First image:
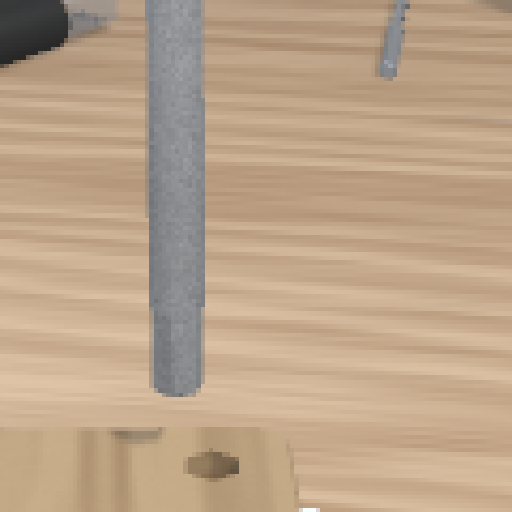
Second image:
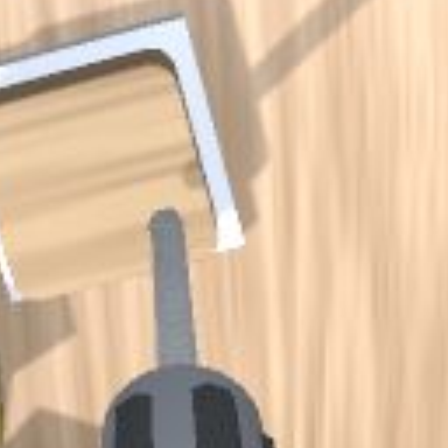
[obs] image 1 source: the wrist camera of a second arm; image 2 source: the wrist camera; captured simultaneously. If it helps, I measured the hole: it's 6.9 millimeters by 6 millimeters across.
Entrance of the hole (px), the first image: (212, 465)
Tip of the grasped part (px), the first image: (177, 387)
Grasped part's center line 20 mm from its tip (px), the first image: (176, 222)
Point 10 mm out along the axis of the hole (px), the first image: (212, 385)
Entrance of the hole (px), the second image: (165, 224)
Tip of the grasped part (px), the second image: (166, 221)
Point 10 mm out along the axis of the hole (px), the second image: (166, 243)
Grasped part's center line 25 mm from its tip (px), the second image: (170, 272)
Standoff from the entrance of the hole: 9 mm
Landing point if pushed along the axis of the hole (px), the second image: (165, 204)
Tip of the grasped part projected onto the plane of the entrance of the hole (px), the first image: (177, 461)

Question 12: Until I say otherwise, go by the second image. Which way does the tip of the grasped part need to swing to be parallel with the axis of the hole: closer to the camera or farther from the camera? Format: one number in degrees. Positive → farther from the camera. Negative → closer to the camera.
0

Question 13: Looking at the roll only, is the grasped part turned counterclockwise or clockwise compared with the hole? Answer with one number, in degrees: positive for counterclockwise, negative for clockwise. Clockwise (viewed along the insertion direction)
-13

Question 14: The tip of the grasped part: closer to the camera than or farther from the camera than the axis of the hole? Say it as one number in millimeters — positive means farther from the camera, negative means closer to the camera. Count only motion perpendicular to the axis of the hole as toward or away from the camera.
-4

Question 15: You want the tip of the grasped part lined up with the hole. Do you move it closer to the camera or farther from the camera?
Farther
